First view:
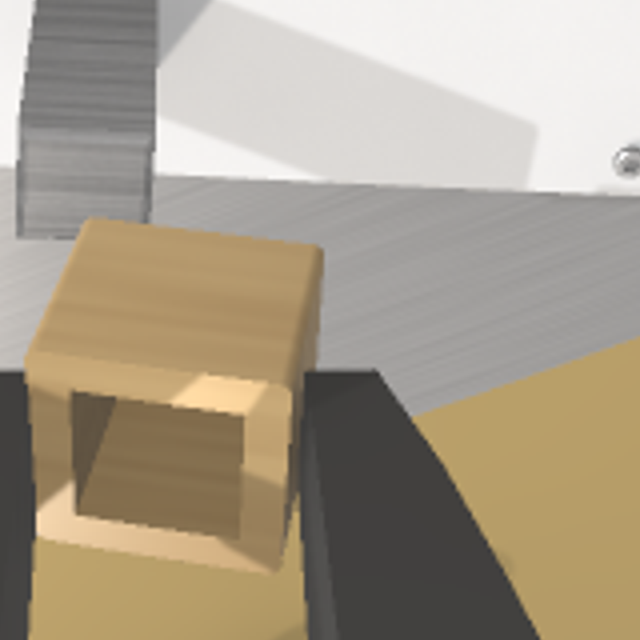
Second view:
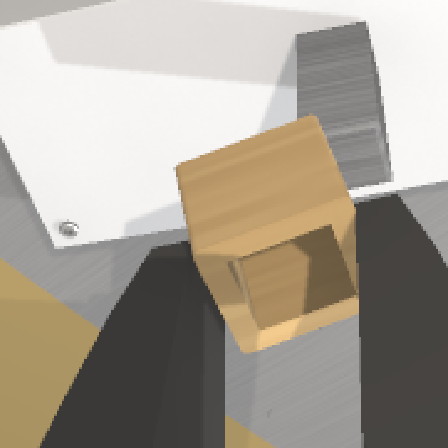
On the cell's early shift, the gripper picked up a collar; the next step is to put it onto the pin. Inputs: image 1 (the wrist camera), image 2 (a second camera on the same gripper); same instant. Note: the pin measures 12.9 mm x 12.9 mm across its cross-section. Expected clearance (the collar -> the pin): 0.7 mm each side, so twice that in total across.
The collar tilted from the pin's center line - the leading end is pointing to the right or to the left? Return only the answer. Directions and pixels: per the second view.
Left
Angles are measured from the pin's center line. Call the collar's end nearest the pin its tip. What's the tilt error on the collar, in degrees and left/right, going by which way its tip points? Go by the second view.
12° left
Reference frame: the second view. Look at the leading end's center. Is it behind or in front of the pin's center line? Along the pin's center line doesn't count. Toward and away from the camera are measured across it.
In front
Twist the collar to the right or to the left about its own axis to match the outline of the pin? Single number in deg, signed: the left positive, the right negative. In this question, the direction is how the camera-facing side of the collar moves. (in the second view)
-3
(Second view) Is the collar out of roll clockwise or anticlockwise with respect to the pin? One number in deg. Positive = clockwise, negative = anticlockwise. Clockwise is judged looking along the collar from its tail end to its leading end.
-3
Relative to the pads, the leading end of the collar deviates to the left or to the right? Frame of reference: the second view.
Left
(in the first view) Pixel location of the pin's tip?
(84, 191)
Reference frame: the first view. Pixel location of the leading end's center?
(201, 325)
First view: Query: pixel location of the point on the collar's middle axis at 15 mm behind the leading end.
(167, 433)
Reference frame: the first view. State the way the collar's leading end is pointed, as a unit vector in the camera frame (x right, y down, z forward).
[0.21, -0.50, 0.84]
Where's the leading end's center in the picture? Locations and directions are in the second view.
(266, 192)
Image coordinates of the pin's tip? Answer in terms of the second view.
(346, 161)
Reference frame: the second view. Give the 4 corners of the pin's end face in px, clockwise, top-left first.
(304, 141), (374, 128), (387, 181), (319, 194)
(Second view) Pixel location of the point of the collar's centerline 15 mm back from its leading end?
(287, 258)
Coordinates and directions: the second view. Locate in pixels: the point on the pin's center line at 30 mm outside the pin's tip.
(356, 297)
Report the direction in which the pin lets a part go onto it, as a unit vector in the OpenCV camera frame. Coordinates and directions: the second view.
[0.00, -0.54, 0.84]
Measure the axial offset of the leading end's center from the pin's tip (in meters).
0.0115 m
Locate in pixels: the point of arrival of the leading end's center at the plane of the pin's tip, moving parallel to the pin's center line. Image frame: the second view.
(267, 145)
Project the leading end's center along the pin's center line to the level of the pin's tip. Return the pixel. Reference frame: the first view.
(199, 248)
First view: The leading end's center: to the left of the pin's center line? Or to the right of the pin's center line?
Right
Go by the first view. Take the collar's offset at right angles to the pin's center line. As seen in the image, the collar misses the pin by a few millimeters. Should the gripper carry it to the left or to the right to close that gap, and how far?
To the left, 11.2 mm
